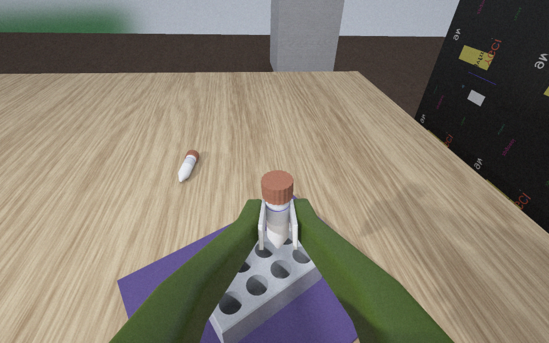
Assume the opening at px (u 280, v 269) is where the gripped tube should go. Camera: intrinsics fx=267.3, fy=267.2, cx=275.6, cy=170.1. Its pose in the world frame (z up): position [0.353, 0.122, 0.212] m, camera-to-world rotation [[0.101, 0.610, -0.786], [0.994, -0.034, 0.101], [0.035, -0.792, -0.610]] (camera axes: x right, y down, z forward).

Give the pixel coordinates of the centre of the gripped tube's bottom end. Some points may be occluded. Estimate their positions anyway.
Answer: [278, 246]
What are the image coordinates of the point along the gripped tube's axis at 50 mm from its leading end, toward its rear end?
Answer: [277, 185]
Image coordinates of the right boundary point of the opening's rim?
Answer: [291, 269]
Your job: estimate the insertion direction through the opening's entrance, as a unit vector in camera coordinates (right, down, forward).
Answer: [-0.03, 0.79, 0.61]
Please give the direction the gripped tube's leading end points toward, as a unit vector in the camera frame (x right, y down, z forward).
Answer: [0.01, 0.80, 0.60]
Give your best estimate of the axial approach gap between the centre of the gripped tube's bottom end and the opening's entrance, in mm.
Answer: 36 mm
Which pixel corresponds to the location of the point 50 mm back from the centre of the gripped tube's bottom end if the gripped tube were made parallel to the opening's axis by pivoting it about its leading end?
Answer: [282, 186]
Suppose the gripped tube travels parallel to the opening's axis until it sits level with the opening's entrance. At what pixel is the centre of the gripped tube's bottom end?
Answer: [276, 277]
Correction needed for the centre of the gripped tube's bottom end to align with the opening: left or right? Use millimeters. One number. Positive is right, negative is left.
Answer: +3
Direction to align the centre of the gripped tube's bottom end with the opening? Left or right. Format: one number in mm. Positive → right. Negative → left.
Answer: +3
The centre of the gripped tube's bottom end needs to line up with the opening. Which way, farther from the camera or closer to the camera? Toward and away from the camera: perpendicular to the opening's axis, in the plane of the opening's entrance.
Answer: farther
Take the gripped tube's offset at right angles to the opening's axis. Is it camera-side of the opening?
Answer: Yes.
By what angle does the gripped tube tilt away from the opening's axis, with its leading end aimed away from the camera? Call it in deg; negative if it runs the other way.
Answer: 0
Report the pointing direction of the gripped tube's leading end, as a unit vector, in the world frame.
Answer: [0.01, 0.05, -1.00]
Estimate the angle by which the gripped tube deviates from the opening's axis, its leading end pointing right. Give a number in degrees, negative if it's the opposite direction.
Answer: +3
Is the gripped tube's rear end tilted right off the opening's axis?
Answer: no
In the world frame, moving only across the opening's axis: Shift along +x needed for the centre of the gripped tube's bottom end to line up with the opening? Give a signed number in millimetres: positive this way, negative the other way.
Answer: -7
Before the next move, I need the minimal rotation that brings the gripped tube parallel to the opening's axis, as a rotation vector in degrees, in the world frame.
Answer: [-3, 1, 0]
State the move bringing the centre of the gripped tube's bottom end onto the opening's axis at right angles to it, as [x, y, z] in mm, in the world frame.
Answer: [-6.6, 4.1, 0.0]
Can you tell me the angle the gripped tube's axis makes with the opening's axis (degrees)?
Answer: 3 degrees
